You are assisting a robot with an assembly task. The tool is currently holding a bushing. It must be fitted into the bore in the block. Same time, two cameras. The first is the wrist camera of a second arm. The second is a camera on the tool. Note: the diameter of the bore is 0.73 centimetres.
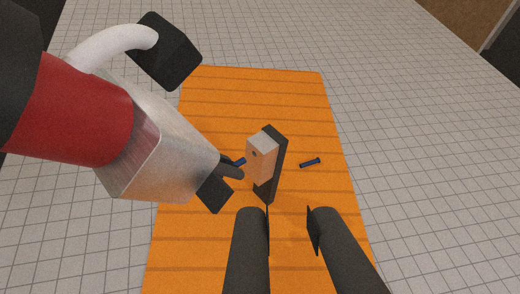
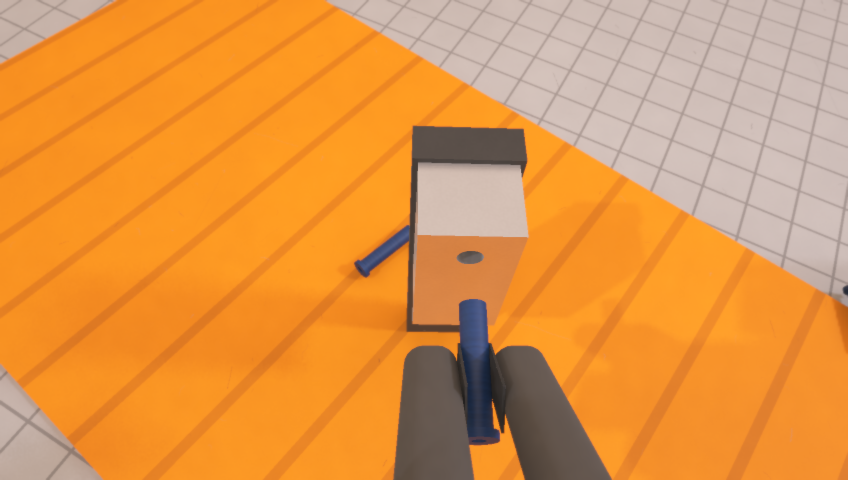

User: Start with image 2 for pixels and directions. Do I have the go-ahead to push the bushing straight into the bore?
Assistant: Yes. It's lined up and straight, so slide it straight in.
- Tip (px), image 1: (244, 159)
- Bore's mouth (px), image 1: (254, 153)
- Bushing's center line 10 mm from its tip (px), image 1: (236, 164)
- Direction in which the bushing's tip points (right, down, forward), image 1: [0.75, -0.44, 0.49]
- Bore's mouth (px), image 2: (470, 257)
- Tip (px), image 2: (472, 304)
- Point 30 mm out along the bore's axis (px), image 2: (475, 368)
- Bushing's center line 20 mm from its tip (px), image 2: (476, 383)
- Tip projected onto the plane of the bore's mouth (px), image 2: (470, 257)
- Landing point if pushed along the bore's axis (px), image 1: (254, 153)

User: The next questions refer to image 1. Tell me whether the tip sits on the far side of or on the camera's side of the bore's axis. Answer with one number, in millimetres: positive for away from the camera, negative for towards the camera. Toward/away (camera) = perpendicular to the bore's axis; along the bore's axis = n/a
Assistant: 0
